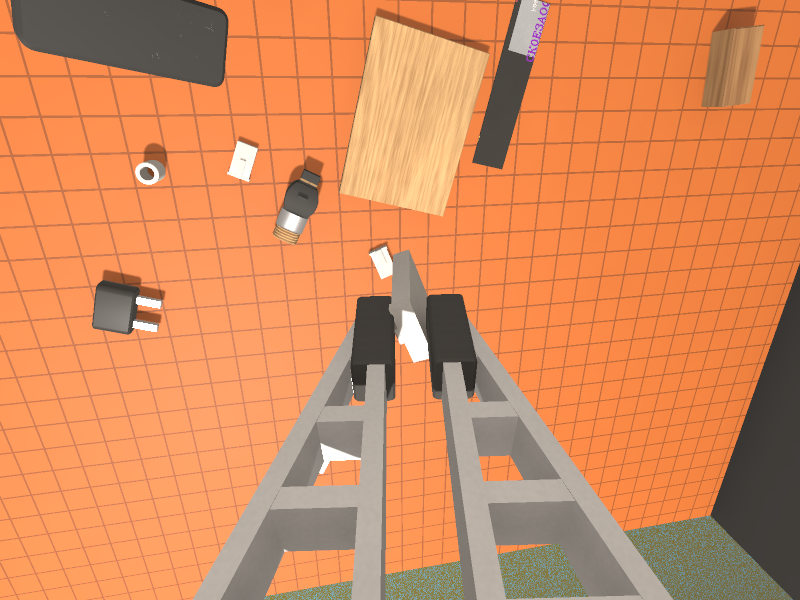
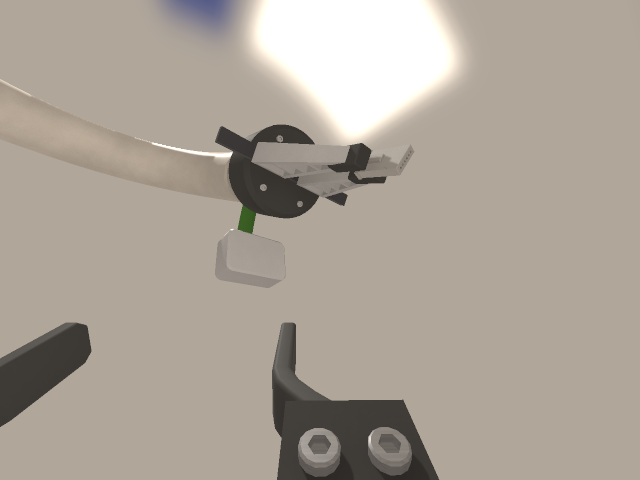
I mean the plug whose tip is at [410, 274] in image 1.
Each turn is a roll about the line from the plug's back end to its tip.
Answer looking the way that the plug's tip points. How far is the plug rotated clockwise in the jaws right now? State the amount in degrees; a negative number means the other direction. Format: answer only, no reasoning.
-19

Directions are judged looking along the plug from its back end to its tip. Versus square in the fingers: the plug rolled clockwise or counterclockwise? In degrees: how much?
19° counterclockwise

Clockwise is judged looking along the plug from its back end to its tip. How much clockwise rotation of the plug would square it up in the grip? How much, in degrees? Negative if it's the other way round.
+19

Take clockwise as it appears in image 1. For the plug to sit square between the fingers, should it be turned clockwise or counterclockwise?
clockwise
